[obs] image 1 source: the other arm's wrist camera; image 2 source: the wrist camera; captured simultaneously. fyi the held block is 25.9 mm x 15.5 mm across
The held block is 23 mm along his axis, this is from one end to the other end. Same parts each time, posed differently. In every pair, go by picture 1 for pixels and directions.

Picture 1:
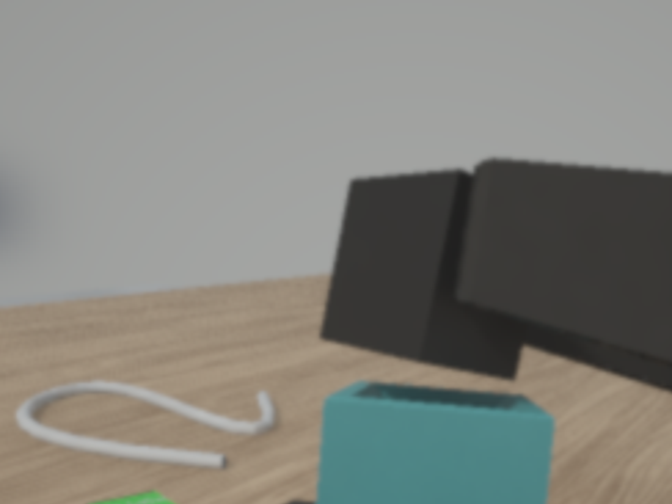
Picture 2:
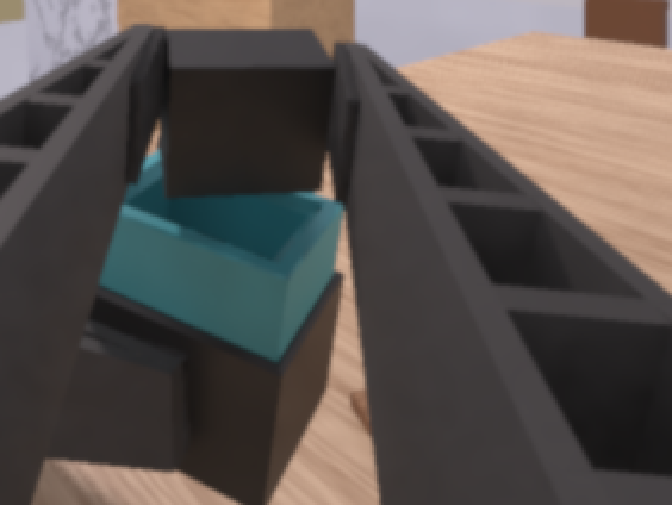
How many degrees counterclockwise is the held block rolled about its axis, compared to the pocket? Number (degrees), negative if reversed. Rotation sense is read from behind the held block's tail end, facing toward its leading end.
36
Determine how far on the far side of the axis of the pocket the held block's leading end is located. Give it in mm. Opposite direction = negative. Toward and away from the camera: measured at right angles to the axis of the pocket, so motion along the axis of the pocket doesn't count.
1.3
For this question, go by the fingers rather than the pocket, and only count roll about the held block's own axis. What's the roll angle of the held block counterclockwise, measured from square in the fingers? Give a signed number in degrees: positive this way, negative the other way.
12
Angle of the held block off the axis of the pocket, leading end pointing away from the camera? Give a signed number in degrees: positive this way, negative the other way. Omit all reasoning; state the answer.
-1

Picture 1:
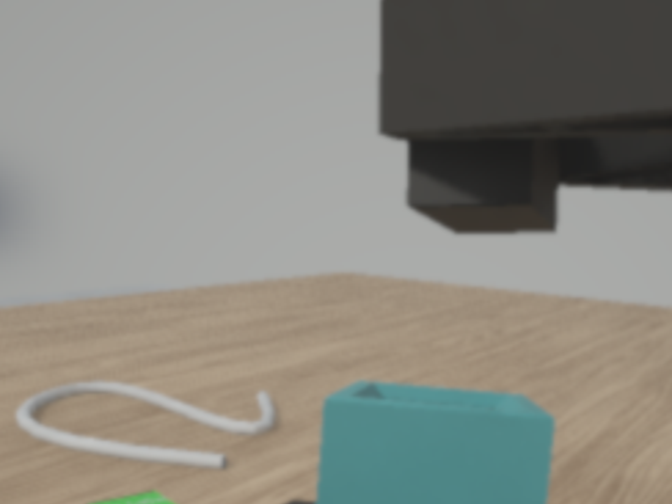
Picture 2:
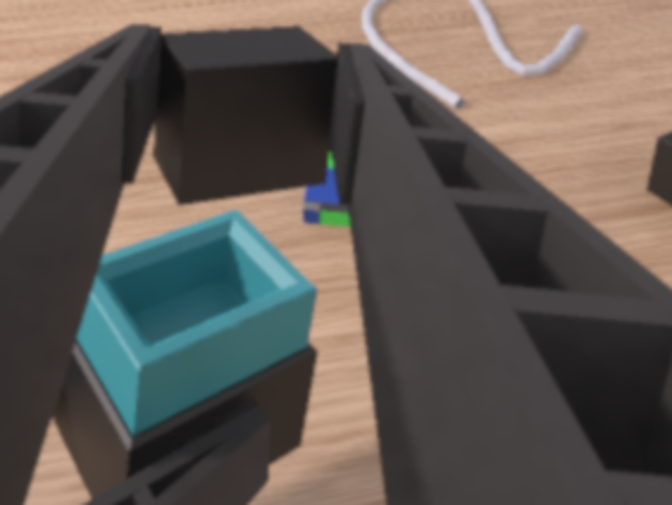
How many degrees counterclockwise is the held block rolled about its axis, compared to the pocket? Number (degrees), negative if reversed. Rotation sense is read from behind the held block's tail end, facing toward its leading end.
-14
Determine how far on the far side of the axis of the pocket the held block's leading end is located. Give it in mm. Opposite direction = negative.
3.3
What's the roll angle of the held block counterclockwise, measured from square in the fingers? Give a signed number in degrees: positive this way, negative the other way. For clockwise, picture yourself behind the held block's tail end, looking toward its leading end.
24
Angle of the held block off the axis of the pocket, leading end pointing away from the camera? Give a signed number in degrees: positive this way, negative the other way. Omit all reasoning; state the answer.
0

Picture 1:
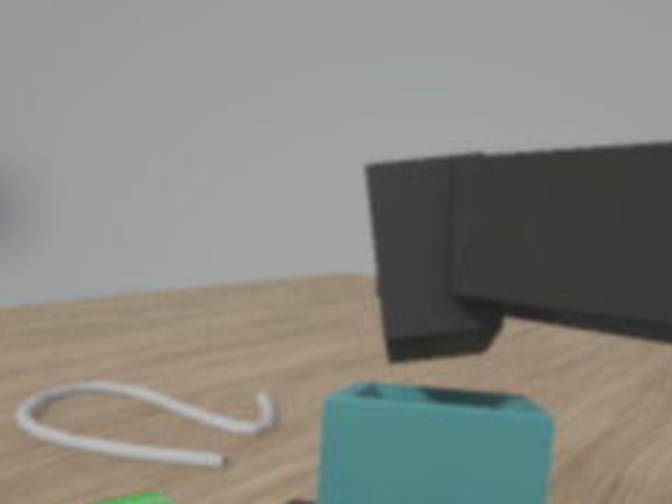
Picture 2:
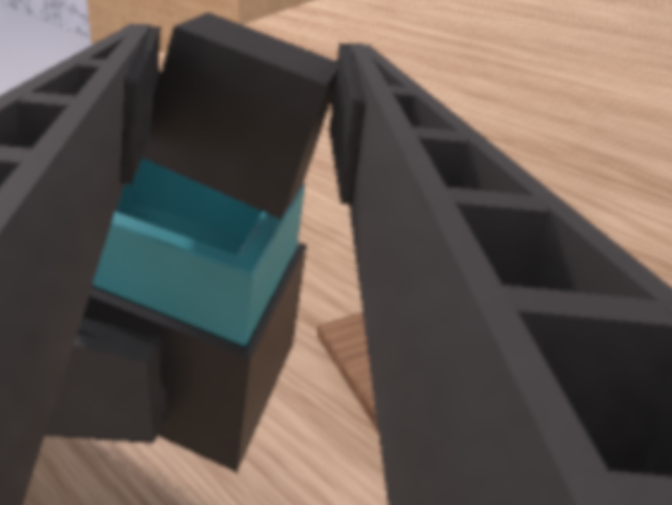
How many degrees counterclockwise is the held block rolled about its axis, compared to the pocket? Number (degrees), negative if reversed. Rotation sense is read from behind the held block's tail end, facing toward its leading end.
3
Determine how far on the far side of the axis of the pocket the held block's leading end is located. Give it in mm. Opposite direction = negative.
6.8
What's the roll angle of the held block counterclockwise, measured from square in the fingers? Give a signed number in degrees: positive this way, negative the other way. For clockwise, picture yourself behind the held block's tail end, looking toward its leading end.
-16
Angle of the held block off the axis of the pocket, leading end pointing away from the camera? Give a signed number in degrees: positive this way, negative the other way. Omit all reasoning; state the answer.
-8

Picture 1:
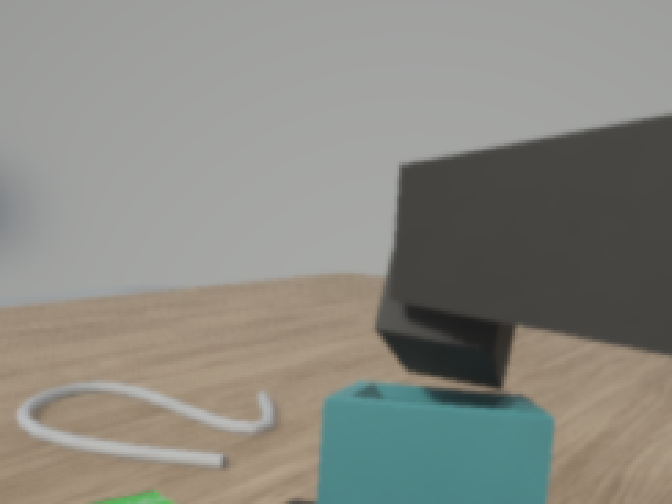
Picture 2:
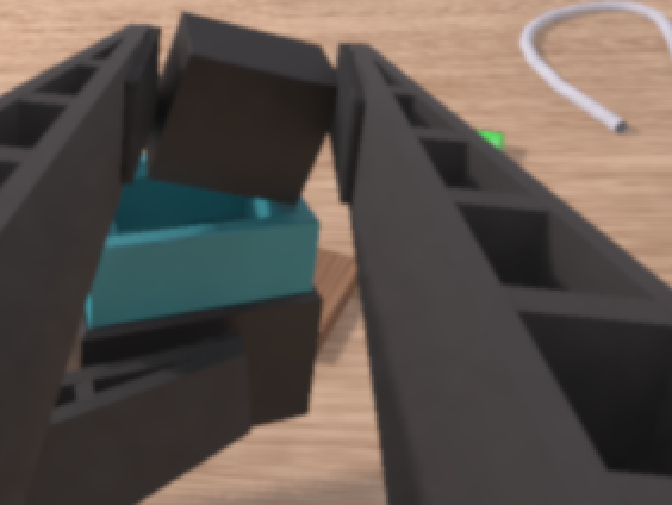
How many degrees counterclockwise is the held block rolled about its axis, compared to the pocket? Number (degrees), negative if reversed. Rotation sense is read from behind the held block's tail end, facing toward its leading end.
-8
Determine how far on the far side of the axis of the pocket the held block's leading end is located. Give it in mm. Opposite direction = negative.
4.4
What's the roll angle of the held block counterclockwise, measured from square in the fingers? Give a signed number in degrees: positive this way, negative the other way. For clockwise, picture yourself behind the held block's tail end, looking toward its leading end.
12
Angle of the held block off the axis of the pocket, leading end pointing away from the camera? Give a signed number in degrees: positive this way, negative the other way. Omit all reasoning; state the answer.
-13

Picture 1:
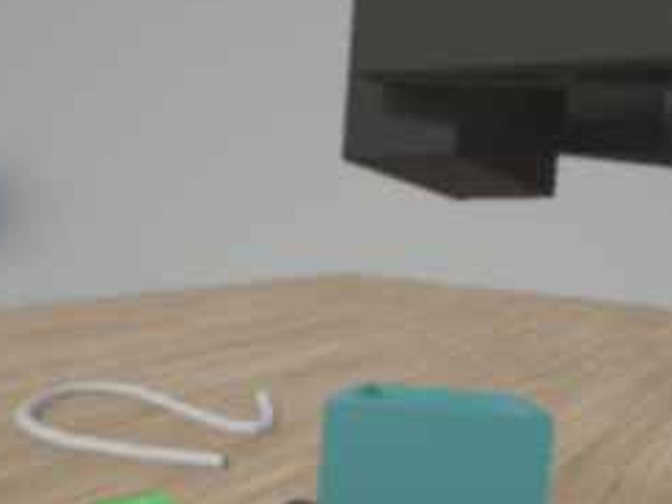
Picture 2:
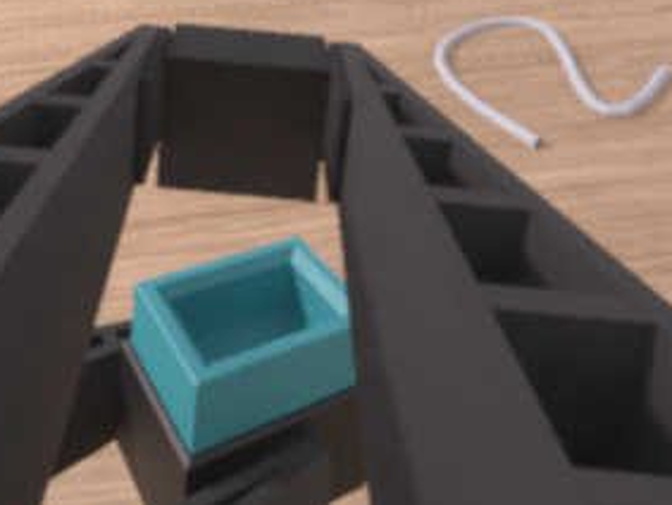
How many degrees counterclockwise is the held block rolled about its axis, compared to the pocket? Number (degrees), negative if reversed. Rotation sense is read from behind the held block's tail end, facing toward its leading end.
-32
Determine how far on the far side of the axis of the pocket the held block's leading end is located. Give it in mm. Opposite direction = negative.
-5.8
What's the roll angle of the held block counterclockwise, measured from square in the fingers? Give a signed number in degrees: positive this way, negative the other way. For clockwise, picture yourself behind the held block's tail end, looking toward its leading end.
0
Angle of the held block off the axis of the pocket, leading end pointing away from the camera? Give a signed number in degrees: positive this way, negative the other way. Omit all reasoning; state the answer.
0

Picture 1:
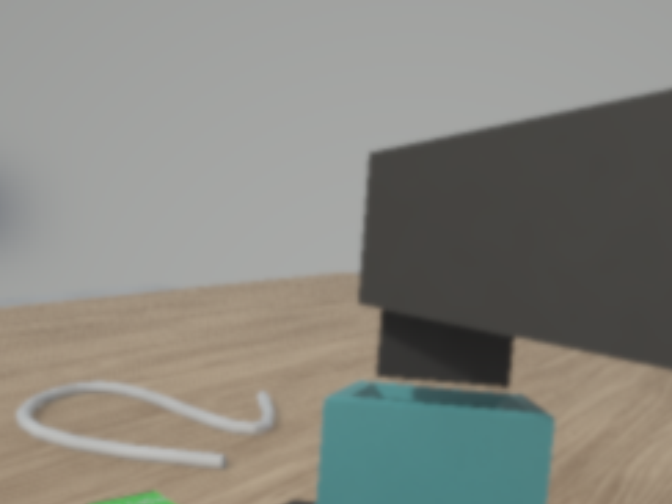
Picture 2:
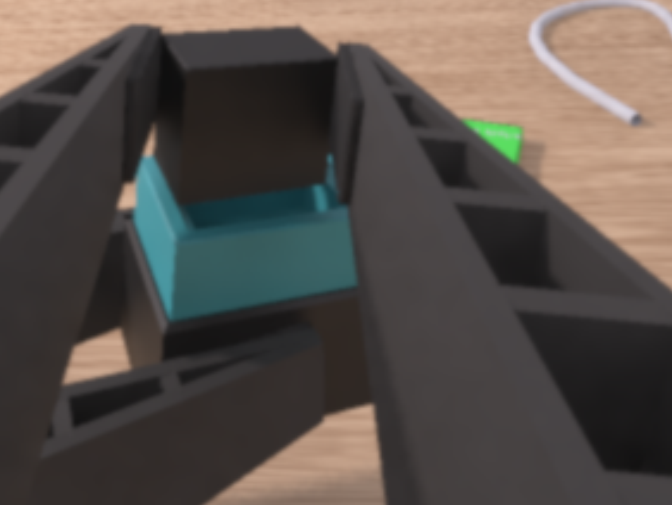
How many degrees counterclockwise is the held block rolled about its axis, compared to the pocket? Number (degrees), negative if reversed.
1
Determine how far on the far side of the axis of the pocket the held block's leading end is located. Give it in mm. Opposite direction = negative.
-4.0
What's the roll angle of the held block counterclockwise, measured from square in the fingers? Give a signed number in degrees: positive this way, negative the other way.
23
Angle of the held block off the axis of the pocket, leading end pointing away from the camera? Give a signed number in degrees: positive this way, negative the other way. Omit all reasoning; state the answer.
0
